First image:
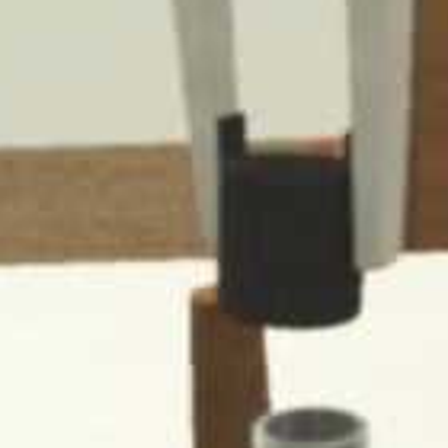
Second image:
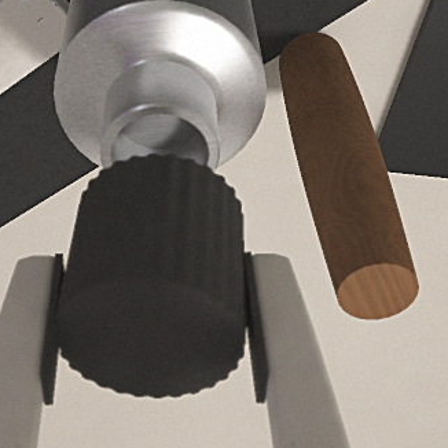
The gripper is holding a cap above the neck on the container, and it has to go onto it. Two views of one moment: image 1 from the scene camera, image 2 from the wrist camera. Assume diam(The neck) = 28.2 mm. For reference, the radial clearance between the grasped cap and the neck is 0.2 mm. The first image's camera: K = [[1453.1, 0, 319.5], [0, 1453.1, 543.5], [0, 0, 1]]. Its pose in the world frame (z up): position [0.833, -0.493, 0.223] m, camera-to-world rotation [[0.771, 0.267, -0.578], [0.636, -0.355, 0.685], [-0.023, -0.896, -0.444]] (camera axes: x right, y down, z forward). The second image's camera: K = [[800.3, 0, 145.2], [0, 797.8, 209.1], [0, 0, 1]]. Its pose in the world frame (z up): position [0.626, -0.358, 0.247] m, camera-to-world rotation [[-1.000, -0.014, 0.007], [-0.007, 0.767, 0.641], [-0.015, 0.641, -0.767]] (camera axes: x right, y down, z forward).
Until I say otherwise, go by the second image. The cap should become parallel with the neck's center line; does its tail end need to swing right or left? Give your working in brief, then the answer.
Leading end at (160, 218)
30 mm back along its center line: (149, 336)
If it were straight, that would be at (160, 332)
The difference has a component of 11.0 px left
At about 5.86 px/mm, that's 11.0 / 5.86 = 1.9 mm
Its tail end leans asin(1.9 / 30) = 4° that way, so its leading end points right
Answer: Right
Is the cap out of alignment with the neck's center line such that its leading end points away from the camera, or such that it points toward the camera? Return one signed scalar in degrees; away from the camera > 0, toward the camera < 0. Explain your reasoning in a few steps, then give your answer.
Leading end at (160, 218)
30 mm back along its center line: (149, 336)
If it were straight, that would be at (160, 332)
The difference has a component of 5.1 px away from the camera
At about 3.9 px/mm, that's 5.1 / 3.9 = 1.3 mm
Its tail end leans asin(1.3 / 30) = 2° that way, so its leading end points toward the camera
Answer: -2
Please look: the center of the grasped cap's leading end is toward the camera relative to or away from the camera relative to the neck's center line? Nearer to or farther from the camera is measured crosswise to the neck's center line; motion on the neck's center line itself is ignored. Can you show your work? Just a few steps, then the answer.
The second image: leading end at (160, 218), neck at (159, 155)
The first image: leading end at (289, 307), neck at (311, 425)
Let g be the gap along the axis, d the offset away from the second image's camera, and s the offset to the right in the second image
s ≈ 0.2 mm
In the second image it looks 12.4 mm out along the axis: 0.59 g + 0.81 d = 12.4
In the first image it looks 26.4 mm out along the axis: 0.93 g + 0.29 d + 0.23 s = 26.4
Solving: g = 30.5 mm, d = -6.9 mm
Answer: Toward
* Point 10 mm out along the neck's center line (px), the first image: (310, 385)
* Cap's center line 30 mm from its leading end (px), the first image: (295, 173)
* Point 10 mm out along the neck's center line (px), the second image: (159, 181)
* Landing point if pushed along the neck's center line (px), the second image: (160, 131)
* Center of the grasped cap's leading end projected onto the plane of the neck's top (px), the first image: (293, 433)
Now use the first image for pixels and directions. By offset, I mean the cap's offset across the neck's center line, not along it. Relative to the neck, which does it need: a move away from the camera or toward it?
away
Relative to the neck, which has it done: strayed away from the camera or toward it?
toward
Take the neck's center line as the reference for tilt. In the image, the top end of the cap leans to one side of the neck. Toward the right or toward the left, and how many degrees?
Toward the right, 4°
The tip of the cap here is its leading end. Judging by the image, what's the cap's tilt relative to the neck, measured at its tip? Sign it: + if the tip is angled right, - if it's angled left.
-4°
